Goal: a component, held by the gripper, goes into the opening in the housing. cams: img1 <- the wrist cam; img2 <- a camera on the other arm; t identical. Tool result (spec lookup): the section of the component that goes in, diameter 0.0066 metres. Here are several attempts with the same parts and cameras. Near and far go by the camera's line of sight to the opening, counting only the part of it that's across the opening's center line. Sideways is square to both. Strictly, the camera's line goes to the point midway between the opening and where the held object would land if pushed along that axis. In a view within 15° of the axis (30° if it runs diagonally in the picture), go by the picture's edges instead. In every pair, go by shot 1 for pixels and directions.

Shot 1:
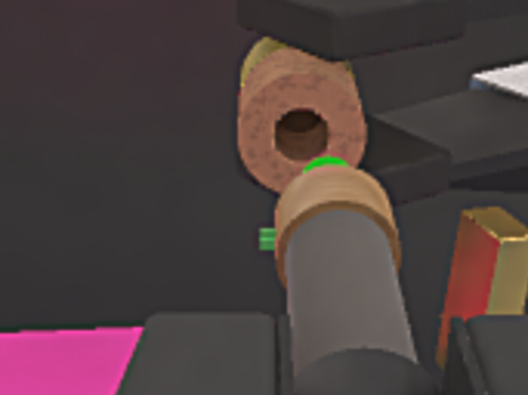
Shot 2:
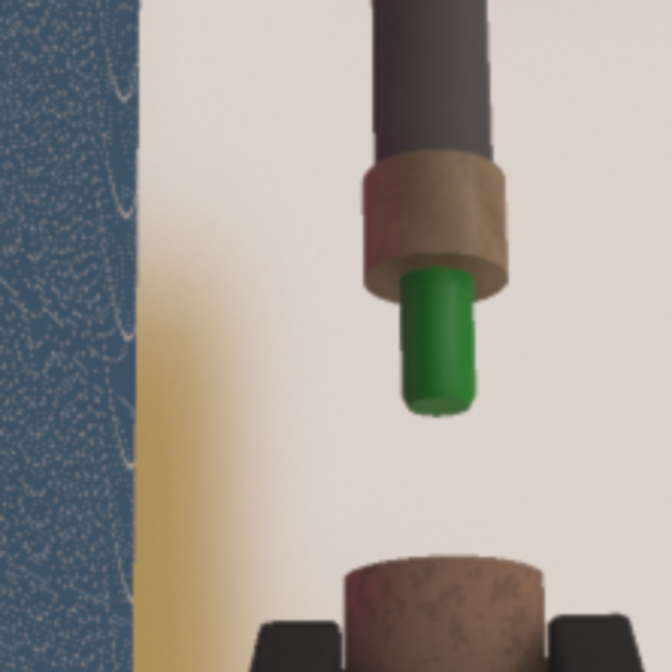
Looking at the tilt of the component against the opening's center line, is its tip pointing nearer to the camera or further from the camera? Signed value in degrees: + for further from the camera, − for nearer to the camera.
0
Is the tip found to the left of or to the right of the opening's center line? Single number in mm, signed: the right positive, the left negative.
2.6
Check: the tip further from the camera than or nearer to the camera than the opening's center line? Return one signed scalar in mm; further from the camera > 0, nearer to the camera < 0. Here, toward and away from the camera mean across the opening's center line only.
0.4
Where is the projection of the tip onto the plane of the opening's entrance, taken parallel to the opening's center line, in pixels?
[321, 136]

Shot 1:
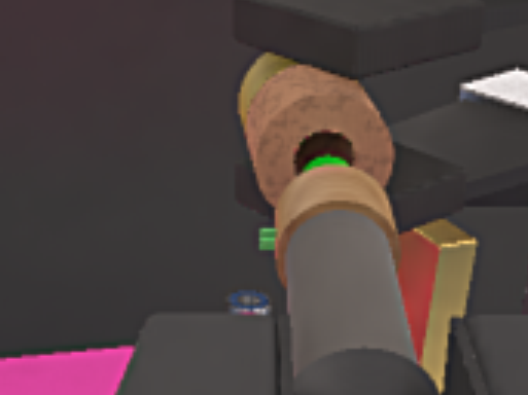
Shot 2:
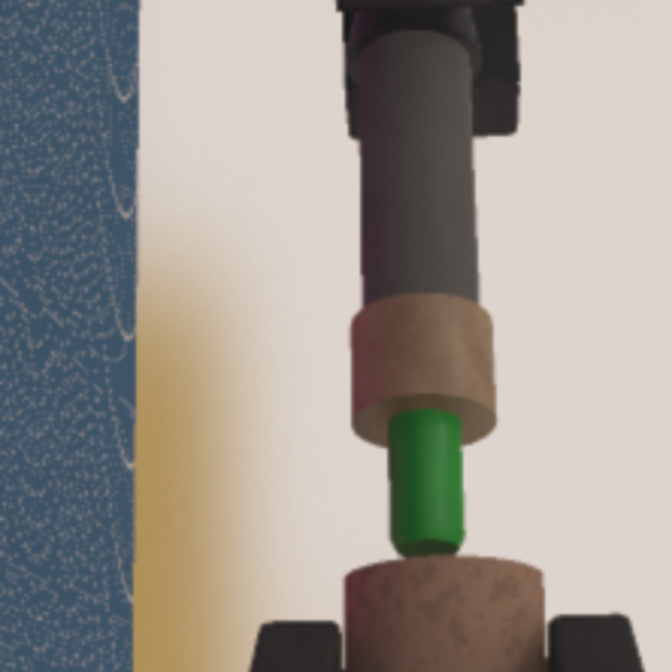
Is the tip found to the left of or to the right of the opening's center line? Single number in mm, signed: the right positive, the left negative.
-0.5
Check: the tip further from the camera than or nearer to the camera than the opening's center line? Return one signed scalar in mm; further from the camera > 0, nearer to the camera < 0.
1.2
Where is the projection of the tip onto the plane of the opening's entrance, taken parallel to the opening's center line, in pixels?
[323, 170]

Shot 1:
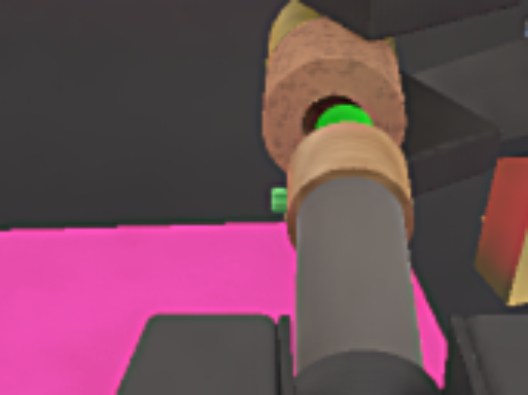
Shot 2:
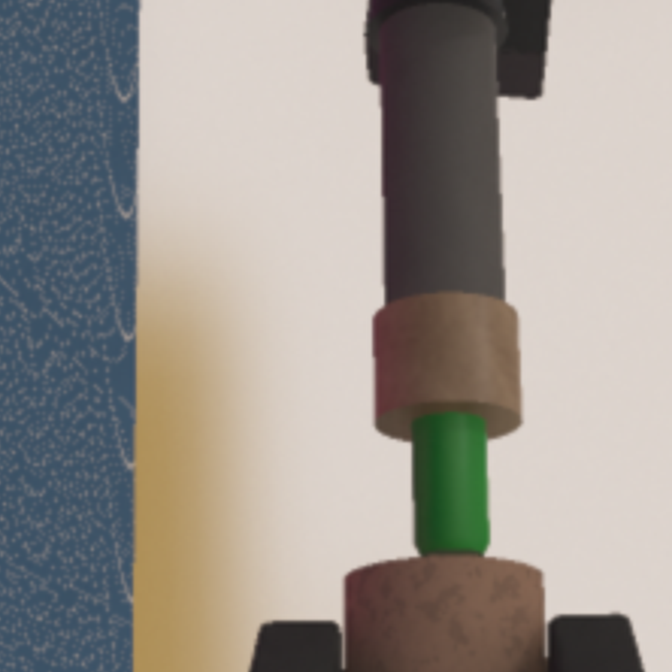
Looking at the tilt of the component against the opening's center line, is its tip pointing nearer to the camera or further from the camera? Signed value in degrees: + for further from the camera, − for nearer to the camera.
0
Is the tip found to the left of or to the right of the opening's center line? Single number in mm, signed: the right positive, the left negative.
1.2
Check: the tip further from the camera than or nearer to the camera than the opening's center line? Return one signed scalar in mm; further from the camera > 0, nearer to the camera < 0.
-0.7
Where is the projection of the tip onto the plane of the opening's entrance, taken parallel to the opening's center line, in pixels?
[343, 119]
